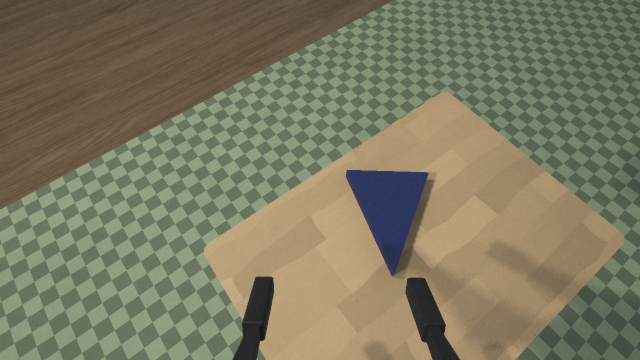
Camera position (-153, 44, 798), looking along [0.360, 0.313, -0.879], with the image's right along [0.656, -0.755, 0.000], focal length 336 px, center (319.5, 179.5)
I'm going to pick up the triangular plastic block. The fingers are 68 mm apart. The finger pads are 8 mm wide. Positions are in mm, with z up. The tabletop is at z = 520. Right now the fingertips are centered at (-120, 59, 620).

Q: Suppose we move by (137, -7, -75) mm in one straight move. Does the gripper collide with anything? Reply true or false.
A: false

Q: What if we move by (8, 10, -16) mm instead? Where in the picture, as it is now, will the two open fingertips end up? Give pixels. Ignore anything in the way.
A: (274, 268) and (392, 269)

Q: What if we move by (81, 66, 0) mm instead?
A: (289, 123) and (392, 124)

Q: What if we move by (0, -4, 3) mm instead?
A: (279, 289) and (414, 290)

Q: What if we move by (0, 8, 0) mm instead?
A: (263, 275) and (393, 276)
